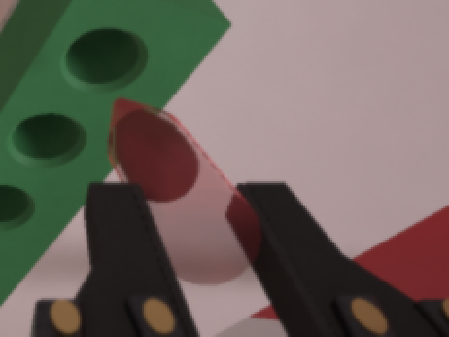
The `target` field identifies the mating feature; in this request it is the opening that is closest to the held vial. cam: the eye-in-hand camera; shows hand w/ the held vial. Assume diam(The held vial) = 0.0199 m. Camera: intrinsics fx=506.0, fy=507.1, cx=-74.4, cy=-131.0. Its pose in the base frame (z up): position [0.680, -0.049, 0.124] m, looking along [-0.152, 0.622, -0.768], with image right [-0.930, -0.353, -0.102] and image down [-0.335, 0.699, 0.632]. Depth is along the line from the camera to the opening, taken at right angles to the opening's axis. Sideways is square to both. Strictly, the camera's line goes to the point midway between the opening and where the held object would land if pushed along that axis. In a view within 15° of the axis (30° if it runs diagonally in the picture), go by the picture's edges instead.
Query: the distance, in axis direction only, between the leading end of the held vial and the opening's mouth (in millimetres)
17 mm
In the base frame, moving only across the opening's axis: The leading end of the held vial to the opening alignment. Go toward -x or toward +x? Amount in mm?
-x, 1 mm
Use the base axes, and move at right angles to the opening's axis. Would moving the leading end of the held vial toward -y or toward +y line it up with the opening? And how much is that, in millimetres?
0 mm
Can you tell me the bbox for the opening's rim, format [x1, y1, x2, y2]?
[67, 32, 141, 88]
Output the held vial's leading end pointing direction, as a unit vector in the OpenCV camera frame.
[0.02, -0.09, 1.00]
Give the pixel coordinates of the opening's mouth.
[104, 61]
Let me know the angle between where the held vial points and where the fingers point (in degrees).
20°
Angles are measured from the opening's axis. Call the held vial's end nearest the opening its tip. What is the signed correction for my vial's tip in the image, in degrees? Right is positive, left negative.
7°
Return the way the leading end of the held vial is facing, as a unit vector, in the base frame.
[-0.14, 0.55, -0.82]
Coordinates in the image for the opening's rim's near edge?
[93, 35]
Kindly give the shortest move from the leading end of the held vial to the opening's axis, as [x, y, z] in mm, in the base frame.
[-0.6, 0.0, 0.0]
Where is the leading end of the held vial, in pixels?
[121, 106]
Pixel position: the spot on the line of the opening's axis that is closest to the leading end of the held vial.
[123, 106]
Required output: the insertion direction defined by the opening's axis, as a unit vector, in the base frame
[0.00, 0.28, -0.96]
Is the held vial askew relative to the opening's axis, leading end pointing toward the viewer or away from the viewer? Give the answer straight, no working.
away
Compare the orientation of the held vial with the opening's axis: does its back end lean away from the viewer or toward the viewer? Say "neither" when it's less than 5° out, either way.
toward
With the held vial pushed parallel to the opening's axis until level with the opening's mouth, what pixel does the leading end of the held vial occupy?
[102, 60]
